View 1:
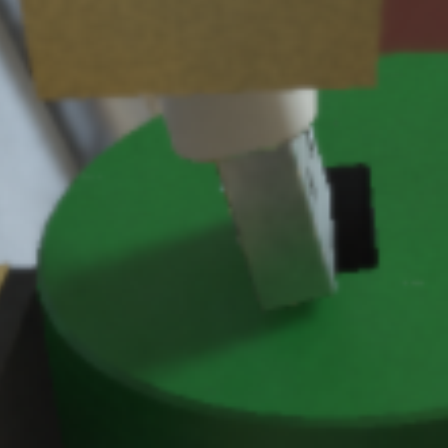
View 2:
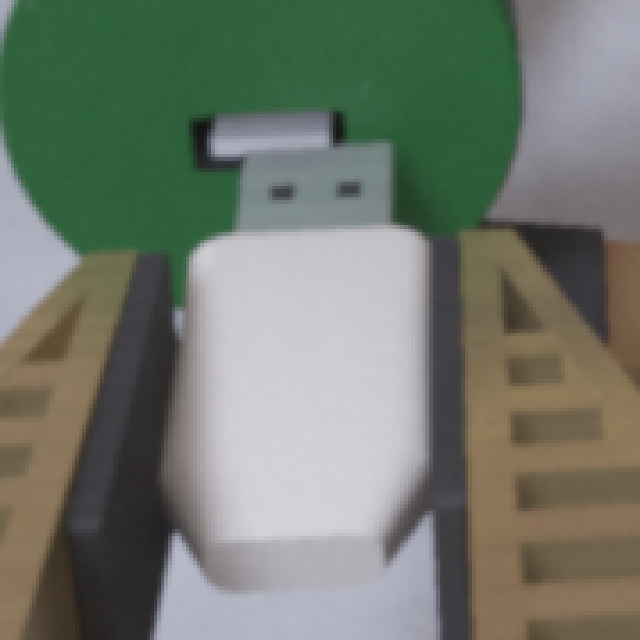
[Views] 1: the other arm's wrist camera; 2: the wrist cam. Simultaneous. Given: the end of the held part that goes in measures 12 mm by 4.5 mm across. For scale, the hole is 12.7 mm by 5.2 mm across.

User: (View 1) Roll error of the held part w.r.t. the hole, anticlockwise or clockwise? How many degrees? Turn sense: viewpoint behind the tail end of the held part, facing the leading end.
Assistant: 0°
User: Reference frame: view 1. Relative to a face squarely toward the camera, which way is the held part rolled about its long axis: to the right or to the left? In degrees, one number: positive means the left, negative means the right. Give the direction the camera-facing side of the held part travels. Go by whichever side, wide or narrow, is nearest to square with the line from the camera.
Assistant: 7
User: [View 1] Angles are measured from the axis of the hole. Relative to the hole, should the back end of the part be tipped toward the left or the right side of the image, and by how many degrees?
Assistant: Toward the right side, 9 degrees
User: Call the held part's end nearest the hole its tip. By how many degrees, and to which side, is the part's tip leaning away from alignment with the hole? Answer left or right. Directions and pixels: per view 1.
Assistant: 9 degrees, right
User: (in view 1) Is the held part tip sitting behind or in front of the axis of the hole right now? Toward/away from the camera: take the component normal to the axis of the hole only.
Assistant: In front
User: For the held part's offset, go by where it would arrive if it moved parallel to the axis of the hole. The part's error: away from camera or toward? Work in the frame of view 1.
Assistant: Toward the camera.
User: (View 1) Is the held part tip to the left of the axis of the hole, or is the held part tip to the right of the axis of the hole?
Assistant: Left
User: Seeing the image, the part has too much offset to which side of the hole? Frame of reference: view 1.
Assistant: The left
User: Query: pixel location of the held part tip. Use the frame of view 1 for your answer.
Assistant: x=296, y=250
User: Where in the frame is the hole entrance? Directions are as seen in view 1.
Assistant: x=332, y=218
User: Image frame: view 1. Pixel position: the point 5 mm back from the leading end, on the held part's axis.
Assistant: x=276, y=182
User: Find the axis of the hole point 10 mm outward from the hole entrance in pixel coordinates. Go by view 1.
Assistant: x=320, y=78
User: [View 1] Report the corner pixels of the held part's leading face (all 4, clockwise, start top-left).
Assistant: x=259, y=208, x=329, y=191, x=336, y=296, x=261, y=315
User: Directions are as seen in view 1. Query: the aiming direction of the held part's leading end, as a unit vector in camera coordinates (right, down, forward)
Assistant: [0.17, 0.89, 0.43]
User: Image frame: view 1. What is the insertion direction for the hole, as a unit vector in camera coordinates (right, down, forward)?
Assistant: [0.01, 0.91, 0.41]
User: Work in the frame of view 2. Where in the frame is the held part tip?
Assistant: x=321, y=165
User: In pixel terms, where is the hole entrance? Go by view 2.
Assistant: x=269, y=141
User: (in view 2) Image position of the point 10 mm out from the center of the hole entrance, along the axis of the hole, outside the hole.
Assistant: x=259, y=207
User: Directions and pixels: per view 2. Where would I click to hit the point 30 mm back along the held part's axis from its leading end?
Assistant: x=301, y=450
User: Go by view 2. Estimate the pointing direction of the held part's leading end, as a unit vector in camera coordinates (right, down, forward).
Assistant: [-0.06, -0.53, 0.85]
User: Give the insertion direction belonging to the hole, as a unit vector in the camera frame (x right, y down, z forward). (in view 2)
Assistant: [-0.06, -0.39, 0.92]
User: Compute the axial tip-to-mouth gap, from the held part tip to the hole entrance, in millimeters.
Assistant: 0.5 mm
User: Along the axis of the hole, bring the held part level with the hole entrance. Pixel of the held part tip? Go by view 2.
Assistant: x=321, y=162
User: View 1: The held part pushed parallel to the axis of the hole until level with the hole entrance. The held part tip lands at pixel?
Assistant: x=297, y=257
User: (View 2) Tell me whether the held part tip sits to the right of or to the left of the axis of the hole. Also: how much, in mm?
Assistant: Right, 4.4 mm
